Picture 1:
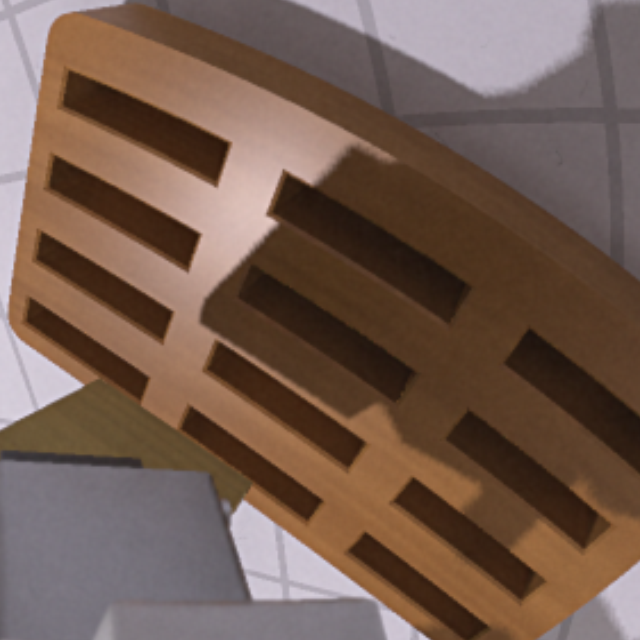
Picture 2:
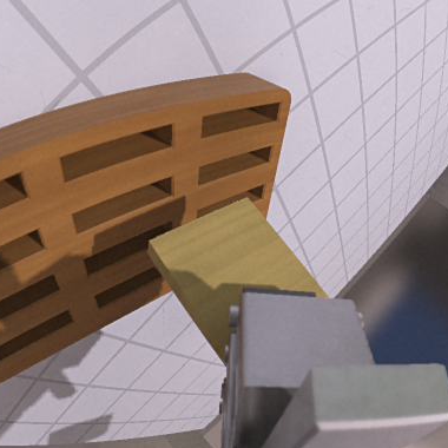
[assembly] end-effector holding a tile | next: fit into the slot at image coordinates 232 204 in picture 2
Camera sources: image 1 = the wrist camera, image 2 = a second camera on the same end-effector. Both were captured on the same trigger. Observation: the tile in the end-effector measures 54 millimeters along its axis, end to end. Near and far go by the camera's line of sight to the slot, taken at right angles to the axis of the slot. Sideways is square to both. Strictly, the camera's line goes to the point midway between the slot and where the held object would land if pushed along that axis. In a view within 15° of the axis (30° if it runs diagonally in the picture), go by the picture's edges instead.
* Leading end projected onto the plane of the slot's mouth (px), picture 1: (227, 380)
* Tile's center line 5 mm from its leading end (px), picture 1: (155, 451)
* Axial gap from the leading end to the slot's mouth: 24 mm
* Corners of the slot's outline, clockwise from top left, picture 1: (51, 155), (198, 234), (186, 268), (46, 188)

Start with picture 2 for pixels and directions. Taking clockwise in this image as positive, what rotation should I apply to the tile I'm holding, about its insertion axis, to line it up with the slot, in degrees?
+2°

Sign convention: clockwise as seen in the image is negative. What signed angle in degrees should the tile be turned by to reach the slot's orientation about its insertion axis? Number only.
-2
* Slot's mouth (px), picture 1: (117, 209)

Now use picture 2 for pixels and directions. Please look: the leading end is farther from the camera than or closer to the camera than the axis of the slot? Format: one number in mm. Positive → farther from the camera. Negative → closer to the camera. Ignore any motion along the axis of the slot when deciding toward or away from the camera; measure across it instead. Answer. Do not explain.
-40
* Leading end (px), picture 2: (199, 223)
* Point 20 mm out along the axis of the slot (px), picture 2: (264, 230)
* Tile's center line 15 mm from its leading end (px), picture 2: (228, 261)
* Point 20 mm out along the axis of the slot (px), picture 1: (56, 243)

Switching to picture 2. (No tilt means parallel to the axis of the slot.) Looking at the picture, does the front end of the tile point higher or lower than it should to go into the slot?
higher

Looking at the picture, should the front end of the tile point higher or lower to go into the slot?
lower
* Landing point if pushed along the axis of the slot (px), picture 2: (159, 185)
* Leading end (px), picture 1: (167, 442)
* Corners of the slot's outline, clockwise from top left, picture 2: (197, 211), (265, 185), (262, 199), (197, 227)

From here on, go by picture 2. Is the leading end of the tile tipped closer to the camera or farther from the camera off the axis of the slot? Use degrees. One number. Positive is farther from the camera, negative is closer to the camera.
-13

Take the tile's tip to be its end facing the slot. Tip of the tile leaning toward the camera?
Yes
